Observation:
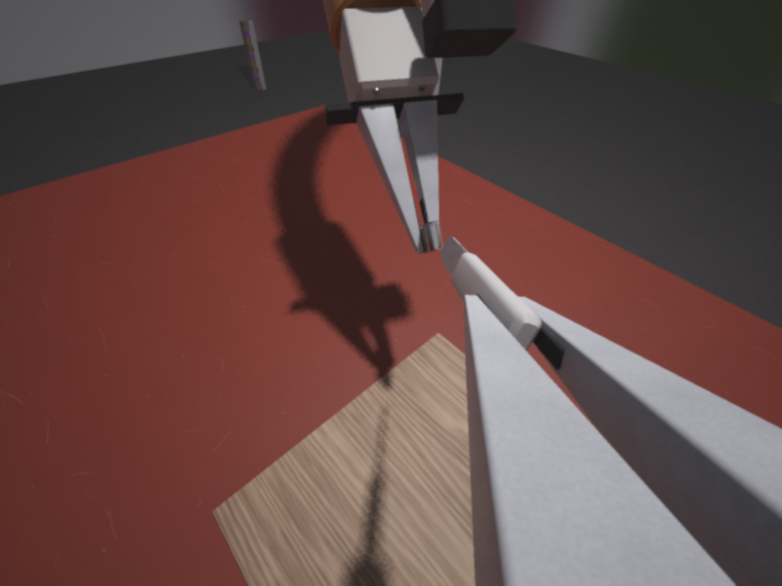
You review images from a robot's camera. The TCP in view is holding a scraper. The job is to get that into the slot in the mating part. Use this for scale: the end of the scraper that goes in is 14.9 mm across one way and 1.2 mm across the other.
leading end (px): [444, 245]
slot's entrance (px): [437, 235]
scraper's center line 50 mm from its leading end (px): [463, 269]
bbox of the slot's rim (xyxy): [434, 223, 441, 248]
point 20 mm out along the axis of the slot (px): [449, 232]
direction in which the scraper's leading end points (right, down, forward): [-0.01, -0.34, 0.94]
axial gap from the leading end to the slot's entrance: 0.0167 m
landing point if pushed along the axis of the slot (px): [435, 247]
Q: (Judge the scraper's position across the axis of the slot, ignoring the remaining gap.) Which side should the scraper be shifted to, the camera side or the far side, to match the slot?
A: The far side, 3.5 mm.
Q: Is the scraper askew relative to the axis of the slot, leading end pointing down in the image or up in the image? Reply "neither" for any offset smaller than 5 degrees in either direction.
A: up
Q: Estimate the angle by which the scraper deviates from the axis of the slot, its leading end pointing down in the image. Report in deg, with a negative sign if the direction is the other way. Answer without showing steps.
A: -14
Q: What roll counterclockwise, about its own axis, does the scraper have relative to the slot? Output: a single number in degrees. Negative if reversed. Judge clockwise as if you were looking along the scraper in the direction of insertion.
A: -28
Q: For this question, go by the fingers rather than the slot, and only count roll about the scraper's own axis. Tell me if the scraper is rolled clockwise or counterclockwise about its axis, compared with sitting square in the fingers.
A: clockwise
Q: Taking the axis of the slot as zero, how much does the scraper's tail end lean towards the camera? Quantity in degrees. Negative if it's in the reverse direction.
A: 15
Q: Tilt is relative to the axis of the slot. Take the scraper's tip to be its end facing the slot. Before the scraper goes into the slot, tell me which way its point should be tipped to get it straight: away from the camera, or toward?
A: Toward
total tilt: 20 degrees
